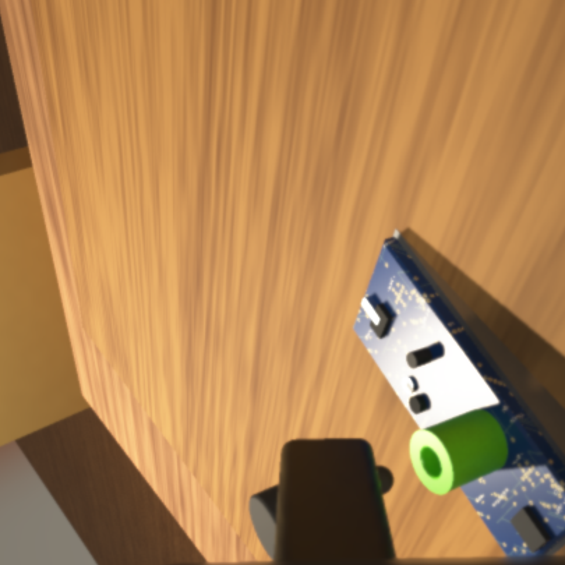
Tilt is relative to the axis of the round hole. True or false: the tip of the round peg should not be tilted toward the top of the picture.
True
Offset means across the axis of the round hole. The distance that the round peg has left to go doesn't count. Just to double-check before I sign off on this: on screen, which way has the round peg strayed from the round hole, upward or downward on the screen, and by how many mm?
Upward, 0.9 mm
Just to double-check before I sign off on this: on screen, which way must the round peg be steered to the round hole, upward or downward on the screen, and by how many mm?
Downward, 0.9 mm
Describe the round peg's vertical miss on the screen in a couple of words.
Too far up
